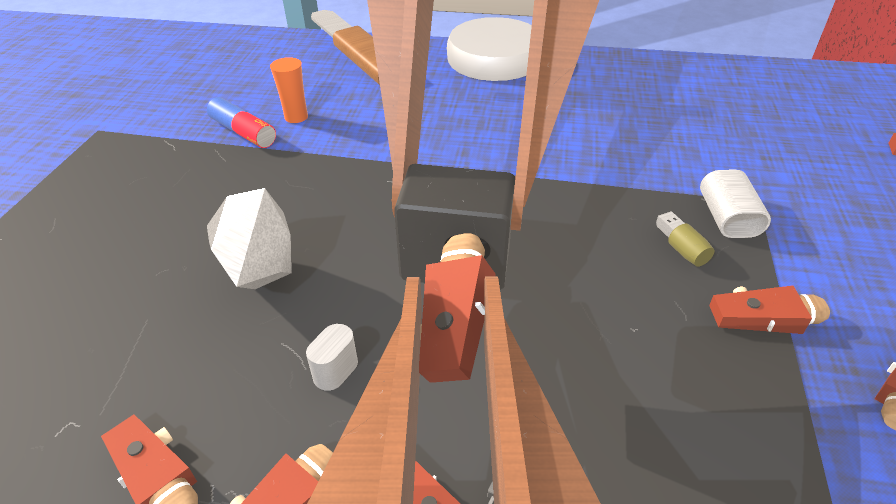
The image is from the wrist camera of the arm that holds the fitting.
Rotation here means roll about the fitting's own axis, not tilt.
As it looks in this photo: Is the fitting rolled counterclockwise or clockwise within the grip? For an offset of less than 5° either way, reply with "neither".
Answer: counterclockwise
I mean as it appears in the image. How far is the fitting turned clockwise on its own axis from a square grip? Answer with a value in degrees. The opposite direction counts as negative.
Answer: -26
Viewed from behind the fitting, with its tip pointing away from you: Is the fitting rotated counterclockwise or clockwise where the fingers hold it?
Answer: counterclockwise
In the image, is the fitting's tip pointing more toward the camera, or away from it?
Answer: away
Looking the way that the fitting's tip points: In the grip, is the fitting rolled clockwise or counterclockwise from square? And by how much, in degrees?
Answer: counterclockwise, 26°
